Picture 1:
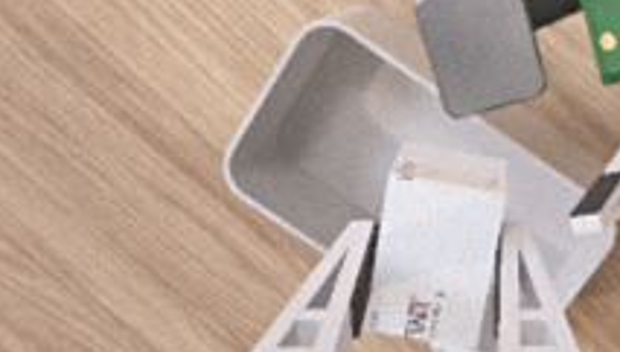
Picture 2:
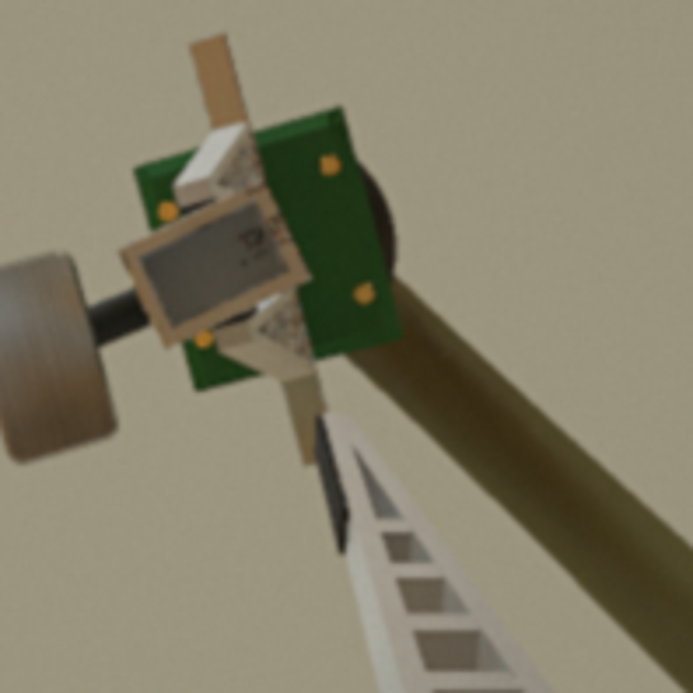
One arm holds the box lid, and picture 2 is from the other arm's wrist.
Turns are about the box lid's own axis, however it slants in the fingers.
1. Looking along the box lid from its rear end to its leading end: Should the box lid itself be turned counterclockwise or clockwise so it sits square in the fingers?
Counterclockwise

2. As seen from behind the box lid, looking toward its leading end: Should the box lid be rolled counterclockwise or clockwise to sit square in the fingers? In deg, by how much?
Counterclockwise, 11°
